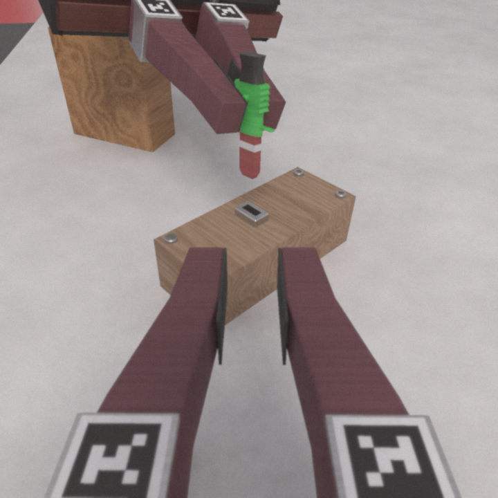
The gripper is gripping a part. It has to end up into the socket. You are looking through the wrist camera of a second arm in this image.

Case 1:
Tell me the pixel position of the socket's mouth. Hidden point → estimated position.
(251, 210)

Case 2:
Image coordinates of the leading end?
(249, 176)

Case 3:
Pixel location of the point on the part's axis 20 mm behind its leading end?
(250, 130)

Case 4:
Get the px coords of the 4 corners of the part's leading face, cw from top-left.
(242, 174), (246, 173), (256, 177), (252, 179)

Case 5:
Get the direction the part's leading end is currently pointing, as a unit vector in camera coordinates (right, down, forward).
[-0.02, 0.84, 0.55]

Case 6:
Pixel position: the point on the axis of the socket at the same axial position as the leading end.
(252, 175)

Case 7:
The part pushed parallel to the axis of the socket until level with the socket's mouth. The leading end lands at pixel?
(248, 211)

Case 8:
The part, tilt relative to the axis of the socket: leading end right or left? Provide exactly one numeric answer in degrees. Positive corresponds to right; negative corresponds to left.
0

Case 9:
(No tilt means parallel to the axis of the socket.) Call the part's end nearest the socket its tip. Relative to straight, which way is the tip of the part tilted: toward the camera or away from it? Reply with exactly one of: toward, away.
toward

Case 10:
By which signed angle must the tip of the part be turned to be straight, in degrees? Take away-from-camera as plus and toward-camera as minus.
+7°

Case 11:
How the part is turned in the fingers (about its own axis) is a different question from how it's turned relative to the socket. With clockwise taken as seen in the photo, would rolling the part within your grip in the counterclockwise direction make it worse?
Yes

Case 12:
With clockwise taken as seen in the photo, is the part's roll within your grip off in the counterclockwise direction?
Yes
